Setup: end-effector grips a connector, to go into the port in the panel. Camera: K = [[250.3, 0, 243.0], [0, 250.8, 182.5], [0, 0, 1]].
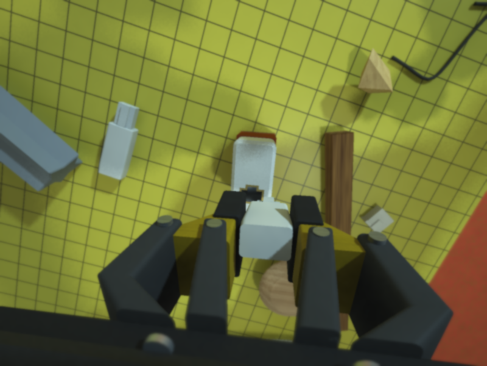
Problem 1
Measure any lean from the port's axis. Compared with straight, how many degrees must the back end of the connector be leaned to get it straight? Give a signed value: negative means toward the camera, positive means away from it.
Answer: +9°

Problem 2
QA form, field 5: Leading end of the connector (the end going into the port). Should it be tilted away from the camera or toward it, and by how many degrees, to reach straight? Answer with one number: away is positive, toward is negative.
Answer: -9°

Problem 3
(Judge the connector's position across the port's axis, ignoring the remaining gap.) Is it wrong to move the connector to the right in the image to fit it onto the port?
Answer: Yes

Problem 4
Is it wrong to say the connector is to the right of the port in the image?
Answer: No

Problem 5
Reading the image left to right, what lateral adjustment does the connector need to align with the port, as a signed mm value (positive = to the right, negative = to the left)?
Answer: -9.6 mm

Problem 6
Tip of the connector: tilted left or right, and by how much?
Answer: Right by 2°

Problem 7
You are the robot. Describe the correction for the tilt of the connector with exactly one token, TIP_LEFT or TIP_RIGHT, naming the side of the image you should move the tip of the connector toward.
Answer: TIP_LEFT

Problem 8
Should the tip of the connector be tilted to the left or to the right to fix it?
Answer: The tip should be tilted to the left.
